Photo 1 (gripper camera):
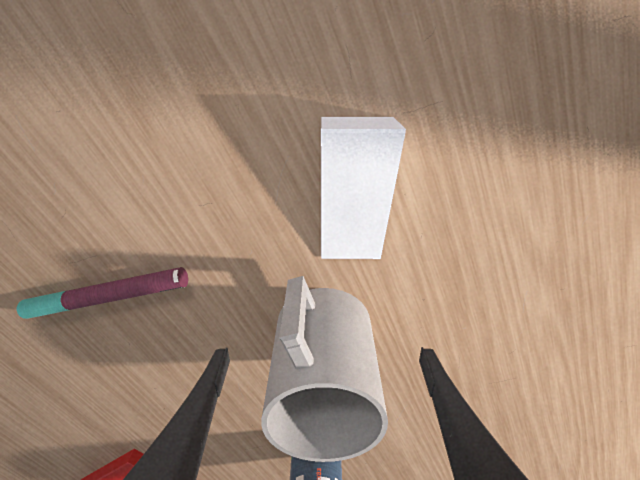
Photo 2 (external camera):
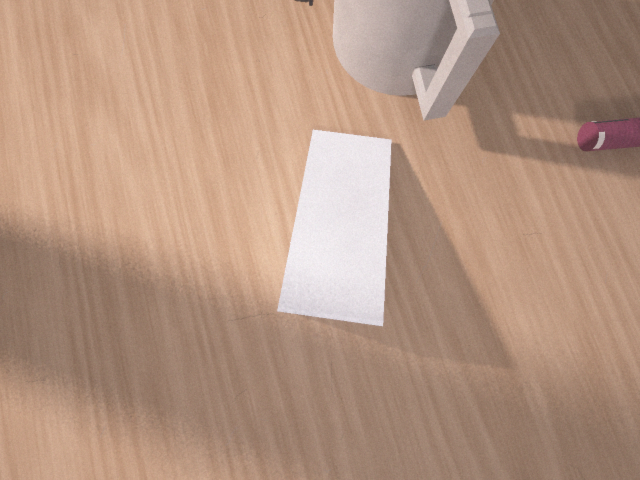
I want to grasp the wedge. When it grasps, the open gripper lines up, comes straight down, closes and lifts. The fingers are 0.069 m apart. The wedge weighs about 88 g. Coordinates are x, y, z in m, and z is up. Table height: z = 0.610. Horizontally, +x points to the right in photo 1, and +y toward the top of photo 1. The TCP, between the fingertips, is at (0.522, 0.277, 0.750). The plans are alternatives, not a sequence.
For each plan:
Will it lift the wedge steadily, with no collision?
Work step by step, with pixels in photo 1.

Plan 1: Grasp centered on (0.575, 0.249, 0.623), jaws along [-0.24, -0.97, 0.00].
Open fingertips: (381, 283) and (414, 202)
Their height above the table: 0.013 m
Way in: clear.
Between the pads: nothing. They close 0.009 m to the side of it.
Answer: No

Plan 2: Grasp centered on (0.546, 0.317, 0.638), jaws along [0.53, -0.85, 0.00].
Open fingertips: (333, 105) and (389, 204)
Their height above the table: 0.028 m
Way in: clear.
The fingers overlap it by 0.010 m from their tips.
They meet a corner or a slope.
That's too steep for friction to hold.
Answer: No

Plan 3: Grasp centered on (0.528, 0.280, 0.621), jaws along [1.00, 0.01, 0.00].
Open fingertips: (281, 205) and (382, 205)
Their height above the table: 0.011 m
Way in: a finger hits the wedge at (385, 206).
Answer: No

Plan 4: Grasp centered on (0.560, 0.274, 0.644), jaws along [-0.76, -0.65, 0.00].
Open fingertips: (340, 258) and (430, 195)
Their height above the table: 0.034 m
Way in: clear.
Between the pads: nothing. They close 0.014 m short of it.
Answer: No

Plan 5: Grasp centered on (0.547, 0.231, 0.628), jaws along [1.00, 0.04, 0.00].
Open fingertips: (309, 272) and (403, 269)
Their height above the table: 0.018 m
Way in: a finger hits the mug at (299, 335).
Answer: No
